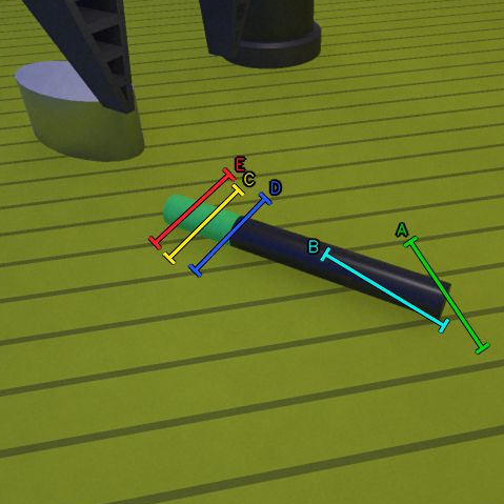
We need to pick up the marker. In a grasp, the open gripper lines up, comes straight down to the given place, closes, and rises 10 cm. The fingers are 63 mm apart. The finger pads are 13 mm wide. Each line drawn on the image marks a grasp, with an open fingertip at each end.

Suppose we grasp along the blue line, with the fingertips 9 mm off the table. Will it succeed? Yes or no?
Yes
